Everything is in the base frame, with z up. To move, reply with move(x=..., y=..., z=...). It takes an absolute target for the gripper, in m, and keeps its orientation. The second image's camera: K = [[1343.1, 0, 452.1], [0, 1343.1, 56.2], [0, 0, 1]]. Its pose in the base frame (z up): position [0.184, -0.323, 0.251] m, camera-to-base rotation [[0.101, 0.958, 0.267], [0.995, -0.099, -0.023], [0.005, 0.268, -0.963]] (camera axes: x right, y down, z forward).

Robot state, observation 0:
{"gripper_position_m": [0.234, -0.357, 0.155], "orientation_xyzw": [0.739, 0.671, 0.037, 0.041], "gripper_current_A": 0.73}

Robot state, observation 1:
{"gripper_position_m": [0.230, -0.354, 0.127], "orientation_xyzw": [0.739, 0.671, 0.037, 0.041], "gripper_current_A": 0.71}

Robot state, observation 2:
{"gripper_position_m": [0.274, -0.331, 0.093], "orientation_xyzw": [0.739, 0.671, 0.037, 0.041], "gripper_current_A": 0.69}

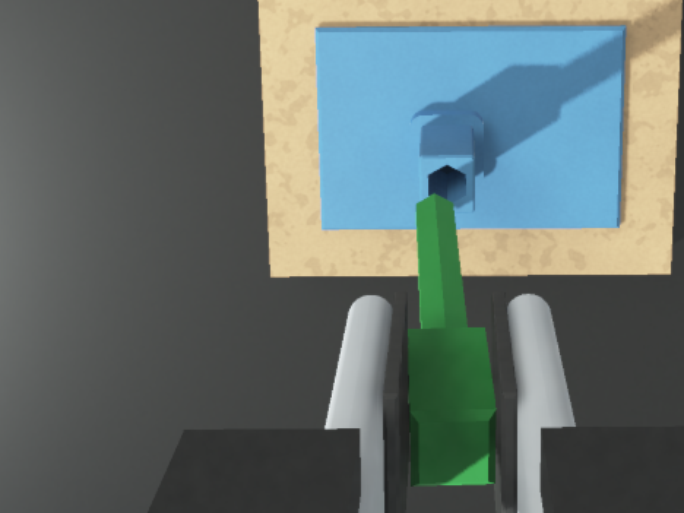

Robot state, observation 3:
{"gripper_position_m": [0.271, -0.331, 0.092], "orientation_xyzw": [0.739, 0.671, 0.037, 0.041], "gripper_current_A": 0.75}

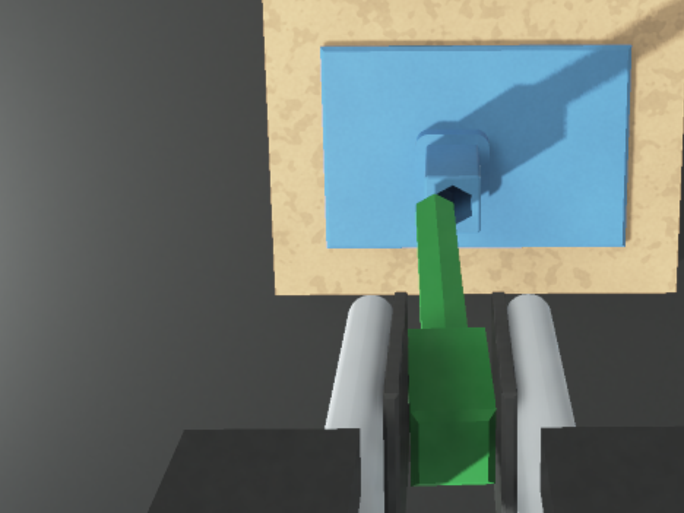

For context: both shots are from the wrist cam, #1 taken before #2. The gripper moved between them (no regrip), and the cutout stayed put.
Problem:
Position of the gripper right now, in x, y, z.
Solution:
[0.271, -0.331, 0.092]
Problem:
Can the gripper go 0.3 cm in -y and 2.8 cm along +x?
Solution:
move(x=0.299, y=-0.334, z=0.092)
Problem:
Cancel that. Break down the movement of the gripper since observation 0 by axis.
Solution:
[0.037, 0.026, -0.063]
